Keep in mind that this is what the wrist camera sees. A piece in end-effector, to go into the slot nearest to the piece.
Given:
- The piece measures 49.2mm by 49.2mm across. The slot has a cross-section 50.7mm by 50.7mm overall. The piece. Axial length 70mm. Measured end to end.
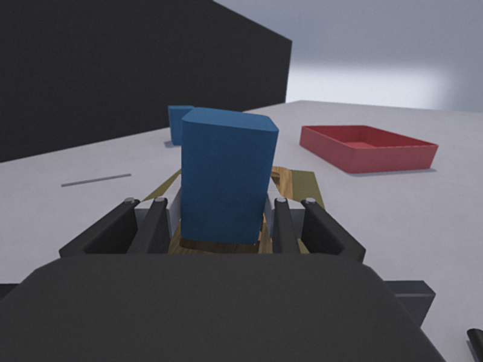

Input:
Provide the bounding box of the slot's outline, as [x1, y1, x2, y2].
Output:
[174, 205, 264, 259]
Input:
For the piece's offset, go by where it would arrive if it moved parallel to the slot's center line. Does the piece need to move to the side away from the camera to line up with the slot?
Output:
No
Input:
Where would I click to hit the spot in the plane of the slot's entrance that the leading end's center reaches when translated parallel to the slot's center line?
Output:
[221, 223]
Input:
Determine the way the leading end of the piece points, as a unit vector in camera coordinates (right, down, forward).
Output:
[-0.12, 0.90, 0.42]
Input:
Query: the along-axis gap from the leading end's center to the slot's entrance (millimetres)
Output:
4.0 mm
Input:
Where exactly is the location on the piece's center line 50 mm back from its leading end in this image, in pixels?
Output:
[228, 151]
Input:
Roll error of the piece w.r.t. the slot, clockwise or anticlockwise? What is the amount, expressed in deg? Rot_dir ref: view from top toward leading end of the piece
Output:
anticlockwise, 12°
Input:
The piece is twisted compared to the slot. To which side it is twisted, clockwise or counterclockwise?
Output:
Counterclockwise
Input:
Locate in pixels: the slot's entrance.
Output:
[225, 227]
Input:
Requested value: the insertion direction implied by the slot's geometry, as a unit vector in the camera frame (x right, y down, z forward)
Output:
[-0.03, 0.91, 0.41]
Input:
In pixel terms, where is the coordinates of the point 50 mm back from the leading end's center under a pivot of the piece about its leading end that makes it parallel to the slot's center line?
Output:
[221, 150]
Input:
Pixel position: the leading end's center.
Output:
[221, 218]
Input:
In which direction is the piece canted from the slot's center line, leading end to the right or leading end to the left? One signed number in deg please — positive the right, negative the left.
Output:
-5
